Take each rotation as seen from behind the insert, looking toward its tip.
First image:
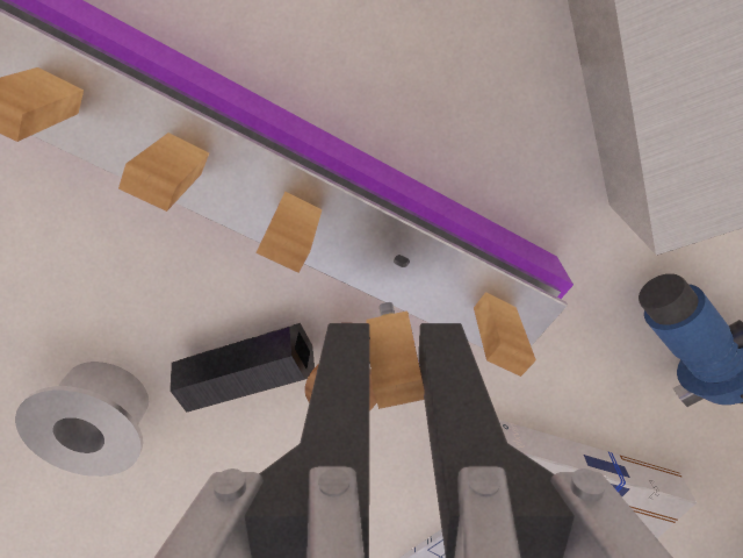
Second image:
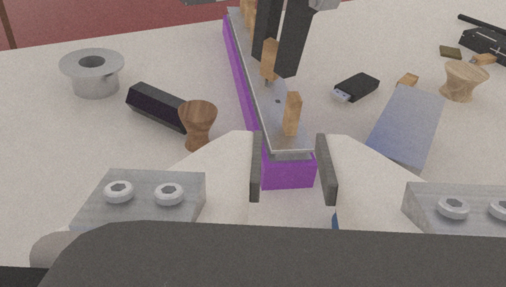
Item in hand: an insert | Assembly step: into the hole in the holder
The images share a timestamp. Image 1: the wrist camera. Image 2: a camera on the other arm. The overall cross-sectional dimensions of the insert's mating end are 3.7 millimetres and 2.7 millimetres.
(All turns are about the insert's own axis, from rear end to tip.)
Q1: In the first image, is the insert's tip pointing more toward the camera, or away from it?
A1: Away
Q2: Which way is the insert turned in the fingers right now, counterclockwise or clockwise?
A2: Counterclockwise
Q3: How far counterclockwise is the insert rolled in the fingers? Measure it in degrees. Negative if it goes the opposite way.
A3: 12
